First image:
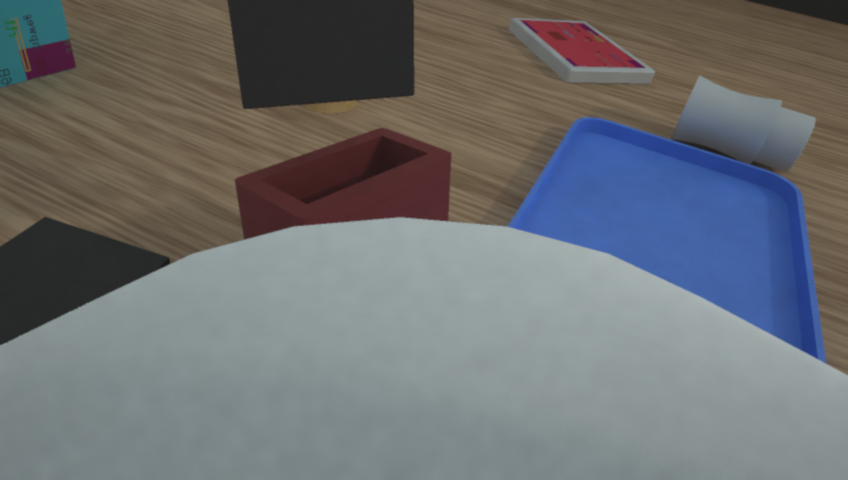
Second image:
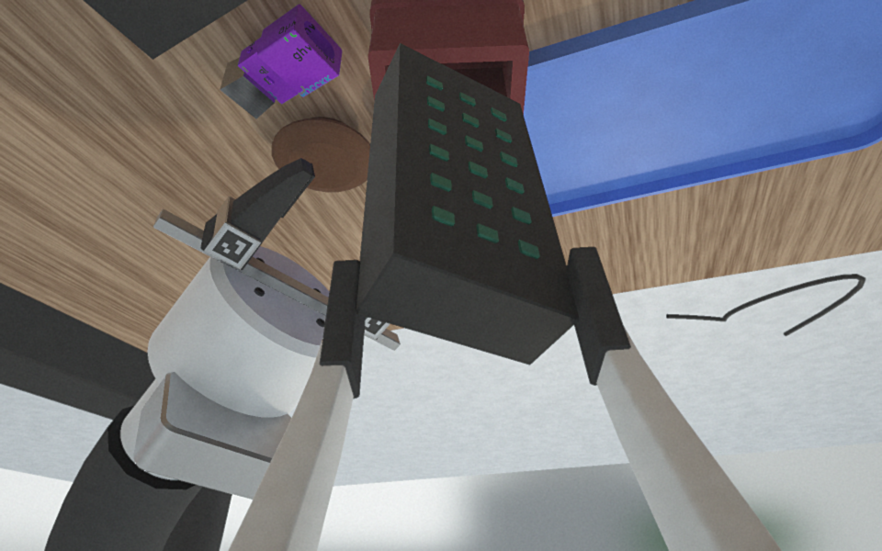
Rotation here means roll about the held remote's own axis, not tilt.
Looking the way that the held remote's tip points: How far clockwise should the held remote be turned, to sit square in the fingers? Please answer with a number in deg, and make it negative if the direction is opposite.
-30
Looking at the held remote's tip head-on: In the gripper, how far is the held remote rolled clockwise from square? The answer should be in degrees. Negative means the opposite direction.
-30
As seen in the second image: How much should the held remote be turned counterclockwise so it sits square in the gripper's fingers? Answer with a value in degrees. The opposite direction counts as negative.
+30
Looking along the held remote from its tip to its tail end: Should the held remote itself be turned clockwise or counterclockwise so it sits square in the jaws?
clockwise
